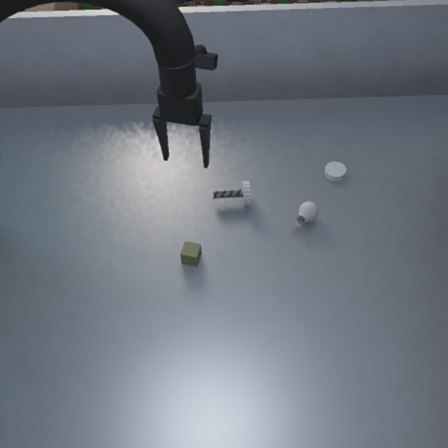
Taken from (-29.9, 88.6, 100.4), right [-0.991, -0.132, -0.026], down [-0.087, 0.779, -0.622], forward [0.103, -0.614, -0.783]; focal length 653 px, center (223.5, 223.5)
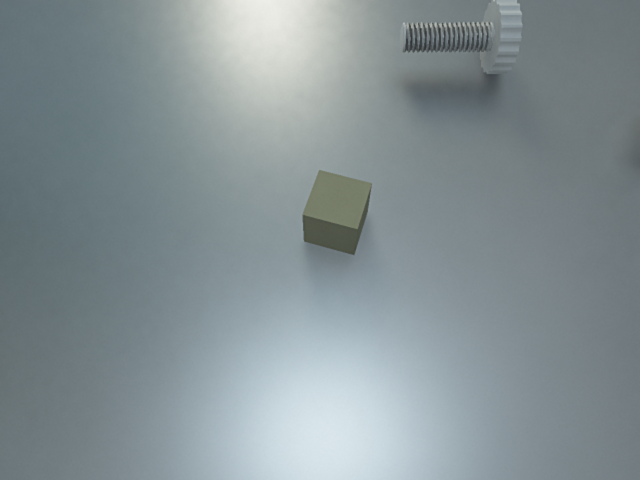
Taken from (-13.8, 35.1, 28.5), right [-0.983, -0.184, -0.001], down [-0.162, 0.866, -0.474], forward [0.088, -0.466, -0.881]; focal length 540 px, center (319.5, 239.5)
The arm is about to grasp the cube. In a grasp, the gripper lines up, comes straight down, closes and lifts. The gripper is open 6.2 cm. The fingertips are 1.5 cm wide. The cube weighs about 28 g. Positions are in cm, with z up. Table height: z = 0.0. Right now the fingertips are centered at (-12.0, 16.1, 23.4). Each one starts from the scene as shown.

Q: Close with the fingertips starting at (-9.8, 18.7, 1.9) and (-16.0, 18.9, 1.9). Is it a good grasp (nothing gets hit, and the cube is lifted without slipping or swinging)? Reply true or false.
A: true

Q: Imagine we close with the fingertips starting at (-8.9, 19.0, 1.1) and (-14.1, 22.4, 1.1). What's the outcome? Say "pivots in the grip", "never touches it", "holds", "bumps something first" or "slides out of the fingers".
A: slides out of the fingers

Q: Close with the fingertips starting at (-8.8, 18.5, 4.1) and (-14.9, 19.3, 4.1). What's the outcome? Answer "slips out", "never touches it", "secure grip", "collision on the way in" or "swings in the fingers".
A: never touches it

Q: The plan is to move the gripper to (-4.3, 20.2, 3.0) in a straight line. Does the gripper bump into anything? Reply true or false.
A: false

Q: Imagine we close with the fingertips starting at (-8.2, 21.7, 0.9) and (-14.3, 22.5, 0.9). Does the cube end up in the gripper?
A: No

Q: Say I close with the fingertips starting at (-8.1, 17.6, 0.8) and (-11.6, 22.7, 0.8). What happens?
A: It slips out as the fingers close.
